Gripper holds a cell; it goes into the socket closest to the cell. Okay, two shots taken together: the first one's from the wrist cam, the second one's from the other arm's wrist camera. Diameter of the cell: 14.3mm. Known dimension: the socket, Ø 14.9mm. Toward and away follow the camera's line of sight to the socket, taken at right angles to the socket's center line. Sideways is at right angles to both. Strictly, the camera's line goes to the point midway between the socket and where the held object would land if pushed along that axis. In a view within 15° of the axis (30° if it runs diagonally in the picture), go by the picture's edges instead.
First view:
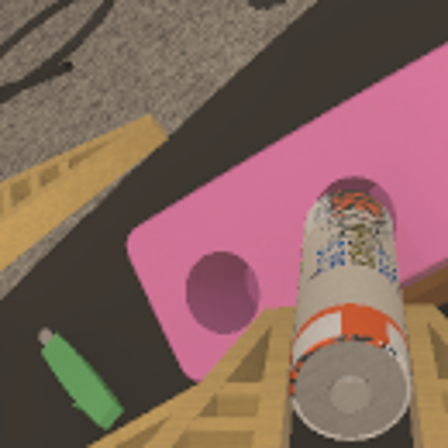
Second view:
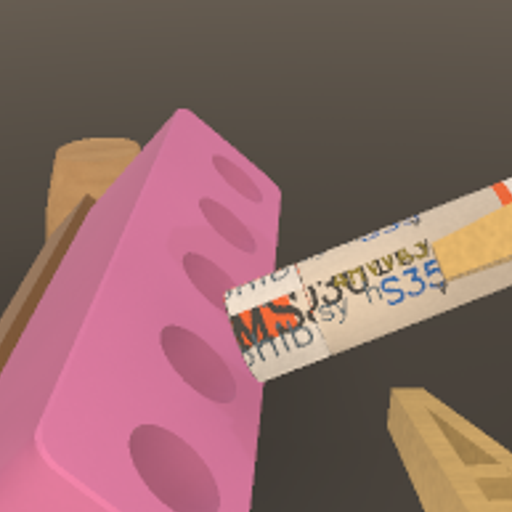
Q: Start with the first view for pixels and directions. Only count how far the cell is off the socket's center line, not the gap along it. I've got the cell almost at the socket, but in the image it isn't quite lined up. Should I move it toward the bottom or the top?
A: top
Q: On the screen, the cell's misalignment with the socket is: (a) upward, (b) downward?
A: (b) downward
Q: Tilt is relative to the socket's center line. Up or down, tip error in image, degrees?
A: Up 21°
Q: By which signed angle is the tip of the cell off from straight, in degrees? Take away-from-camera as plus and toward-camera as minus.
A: +17°
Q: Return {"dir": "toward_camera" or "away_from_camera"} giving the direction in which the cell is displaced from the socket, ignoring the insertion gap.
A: {"dir": "toward_camera"}
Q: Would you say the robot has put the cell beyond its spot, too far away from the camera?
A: No
